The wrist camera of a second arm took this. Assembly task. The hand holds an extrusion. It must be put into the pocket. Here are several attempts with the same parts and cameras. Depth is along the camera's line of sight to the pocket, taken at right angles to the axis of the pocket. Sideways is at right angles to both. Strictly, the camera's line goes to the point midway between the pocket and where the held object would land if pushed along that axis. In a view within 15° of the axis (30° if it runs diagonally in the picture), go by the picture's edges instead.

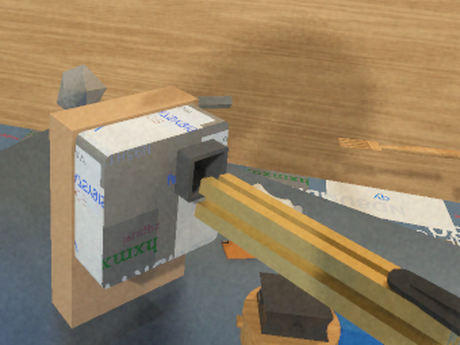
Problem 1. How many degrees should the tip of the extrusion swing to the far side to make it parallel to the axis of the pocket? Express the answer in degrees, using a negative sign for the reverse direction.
1
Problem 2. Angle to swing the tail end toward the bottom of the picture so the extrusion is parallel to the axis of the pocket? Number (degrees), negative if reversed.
2
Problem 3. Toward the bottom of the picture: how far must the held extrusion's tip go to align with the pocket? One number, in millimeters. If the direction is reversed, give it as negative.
-7.3
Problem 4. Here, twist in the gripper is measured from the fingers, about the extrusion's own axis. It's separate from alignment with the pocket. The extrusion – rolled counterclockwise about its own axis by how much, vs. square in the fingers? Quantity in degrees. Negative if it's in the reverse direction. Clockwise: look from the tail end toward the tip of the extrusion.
-13
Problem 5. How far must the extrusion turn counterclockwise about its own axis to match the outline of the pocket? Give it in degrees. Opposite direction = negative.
9

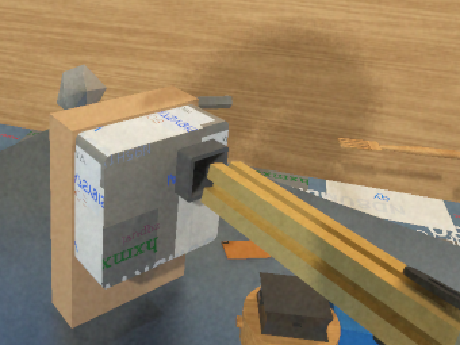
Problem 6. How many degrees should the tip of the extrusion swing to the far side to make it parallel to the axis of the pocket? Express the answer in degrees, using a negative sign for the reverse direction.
-1
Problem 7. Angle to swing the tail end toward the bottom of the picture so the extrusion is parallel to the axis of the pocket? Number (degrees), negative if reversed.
-2
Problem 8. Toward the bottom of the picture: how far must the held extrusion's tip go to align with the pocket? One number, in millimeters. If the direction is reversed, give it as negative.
0.5
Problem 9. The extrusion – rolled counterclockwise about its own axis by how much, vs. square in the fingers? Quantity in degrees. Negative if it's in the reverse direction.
14
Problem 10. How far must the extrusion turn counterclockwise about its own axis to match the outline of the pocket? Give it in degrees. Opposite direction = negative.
11

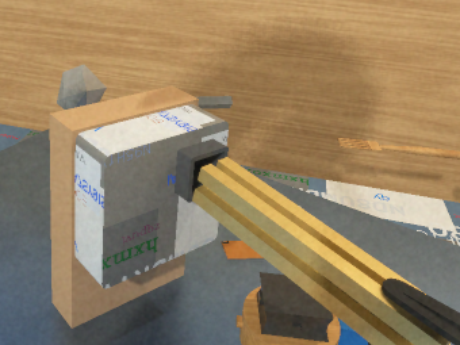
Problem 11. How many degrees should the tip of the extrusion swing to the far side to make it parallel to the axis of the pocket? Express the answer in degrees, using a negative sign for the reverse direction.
10
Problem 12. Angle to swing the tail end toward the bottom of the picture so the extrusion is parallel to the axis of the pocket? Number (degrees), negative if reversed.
-3
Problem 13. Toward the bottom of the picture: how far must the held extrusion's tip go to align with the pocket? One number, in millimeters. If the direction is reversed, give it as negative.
-1.3
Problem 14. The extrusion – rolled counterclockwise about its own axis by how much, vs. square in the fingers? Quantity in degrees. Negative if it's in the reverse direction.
1
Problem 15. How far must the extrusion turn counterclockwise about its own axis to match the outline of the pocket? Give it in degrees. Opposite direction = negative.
3

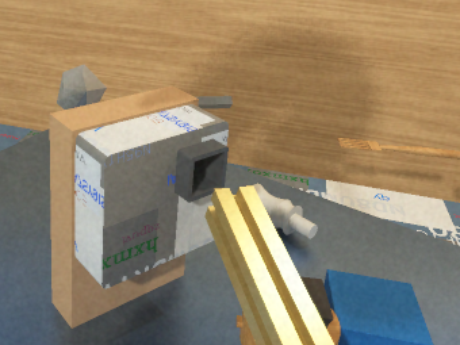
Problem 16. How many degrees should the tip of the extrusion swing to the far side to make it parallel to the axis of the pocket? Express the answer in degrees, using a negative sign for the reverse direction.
-4
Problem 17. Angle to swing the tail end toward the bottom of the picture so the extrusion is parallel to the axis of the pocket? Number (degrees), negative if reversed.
-27
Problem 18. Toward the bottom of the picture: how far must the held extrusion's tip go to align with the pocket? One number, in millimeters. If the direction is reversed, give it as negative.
-5.5
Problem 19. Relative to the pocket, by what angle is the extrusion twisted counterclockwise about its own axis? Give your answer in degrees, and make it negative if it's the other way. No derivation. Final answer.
1

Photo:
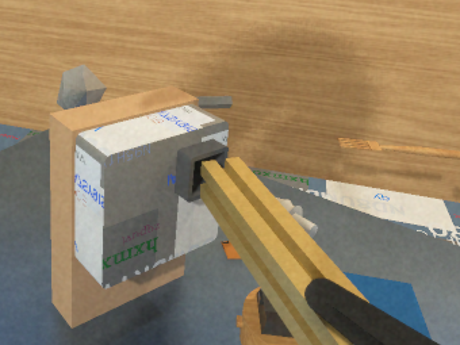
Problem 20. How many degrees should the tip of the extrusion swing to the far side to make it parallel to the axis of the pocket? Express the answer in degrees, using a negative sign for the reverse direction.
-17
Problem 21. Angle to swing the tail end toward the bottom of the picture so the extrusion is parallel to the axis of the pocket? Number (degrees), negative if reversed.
-13
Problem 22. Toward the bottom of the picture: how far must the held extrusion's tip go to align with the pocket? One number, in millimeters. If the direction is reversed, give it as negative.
2.0
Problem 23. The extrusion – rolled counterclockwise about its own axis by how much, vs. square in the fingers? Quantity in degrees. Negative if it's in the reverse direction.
-27
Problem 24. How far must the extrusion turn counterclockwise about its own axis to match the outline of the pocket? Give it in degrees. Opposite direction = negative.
-2

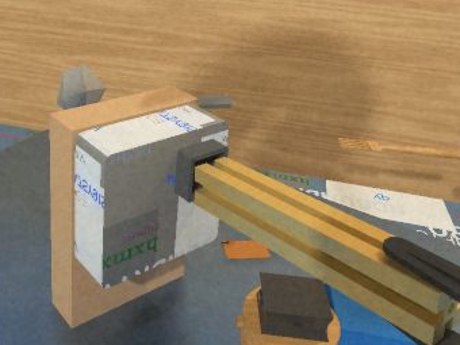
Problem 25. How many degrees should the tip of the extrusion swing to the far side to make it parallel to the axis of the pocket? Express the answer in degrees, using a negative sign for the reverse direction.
-3
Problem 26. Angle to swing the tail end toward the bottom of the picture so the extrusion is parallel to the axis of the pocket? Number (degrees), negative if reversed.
4
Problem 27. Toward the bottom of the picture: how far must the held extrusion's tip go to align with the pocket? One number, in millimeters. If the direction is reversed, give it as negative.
-2.0
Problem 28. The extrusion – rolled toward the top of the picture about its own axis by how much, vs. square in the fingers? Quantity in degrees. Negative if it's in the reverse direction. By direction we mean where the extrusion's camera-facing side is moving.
0
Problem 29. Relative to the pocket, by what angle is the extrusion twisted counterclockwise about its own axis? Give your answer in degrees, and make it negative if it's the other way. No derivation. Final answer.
0

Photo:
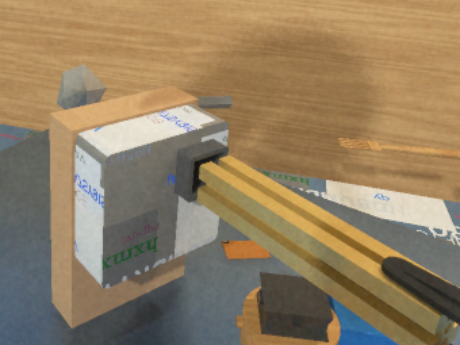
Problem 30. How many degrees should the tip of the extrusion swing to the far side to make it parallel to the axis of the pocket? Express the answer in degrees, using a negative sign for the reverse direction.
0
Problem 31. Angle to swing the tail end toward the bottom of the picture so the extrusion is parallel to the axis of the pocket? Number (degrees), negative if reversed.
0
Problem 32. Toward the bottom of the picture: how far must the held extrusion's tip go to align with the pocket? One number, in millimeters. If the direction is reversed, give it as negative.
0.0
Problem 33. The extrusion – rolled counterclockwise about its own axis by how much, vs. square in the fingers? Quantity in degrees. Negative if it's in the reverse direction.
0
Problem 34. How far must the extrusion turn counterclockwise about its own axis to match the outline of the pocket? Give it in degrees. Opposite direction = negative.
0

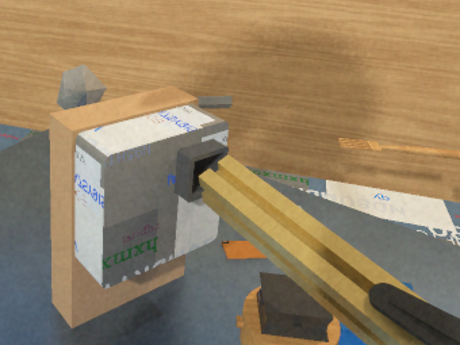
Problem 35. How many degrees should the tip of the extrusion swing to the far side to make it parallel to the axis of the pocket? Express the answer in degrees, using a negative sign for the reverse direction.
5
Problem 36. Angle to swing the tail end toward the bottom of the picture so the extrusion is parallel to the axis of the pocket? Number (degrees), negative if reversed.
-5
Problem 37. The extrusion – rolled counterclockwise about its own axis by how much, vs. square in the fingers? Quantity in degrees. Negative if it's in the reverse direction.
1
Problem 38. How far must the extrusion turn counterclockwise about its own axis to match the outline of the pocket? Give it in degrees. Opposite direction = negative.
-22
